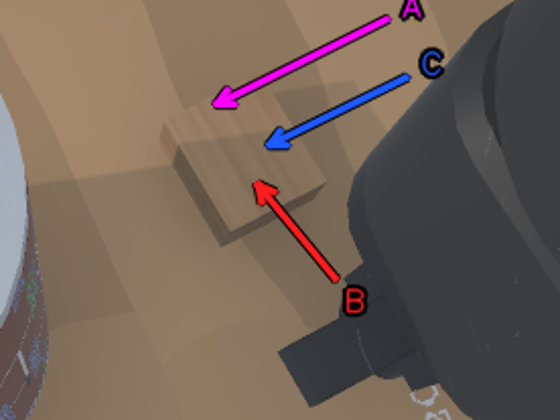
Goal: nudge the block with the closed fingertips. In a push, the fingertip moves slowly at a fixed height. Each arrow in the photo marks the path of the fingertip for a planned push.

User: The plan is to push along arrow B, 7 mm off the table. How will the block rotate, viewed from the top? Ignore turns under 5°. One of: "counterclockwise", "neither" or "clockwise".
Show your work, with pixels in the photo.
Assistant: The push goes from (335, 278) to (257, 184).
In the photo, it goes mostly up.
The center of mass is at (239, 160).
The push's line passes through the center of mass.
Pushing up, through the center of mass, slides it with almost no turn.
Answer: neither
